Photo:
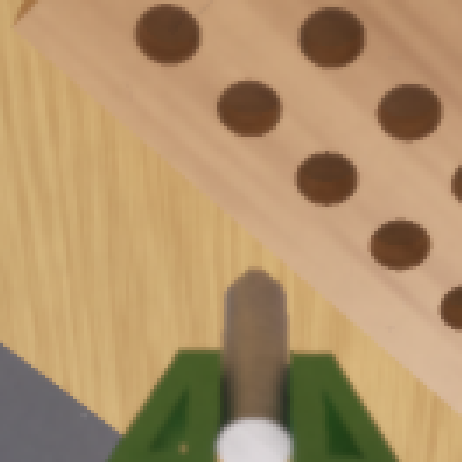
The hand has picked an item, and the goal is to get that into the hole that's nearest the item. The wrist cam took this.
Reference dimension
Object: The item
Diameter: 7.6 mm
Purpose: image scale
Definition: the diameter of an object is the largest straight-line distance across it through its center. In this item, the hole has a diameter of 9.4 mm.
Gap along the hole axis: 38.5 mm

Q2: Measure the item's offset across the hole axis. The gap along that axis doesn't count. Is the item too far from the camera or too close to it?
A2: Too far from the camera, by 1.9 mm.
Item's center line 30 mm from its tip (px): [254, 443]
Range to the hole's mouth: 21.0 cm

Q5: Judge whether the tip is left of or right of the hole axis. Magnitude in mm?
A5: Right, 2.9 mm

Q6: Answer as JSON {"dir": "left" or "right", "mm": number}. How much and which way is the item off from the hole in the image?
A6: {"dir": "right", "mm": 2.9}
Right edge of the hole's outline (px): [282, 111]
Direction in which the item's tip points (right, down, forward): [0.03, -0.58, 0.82]
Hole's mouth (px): [249, 108]
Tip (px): [256, 277]
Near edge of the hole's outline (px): [252, 79]
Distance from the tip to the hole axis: 3.5 mm
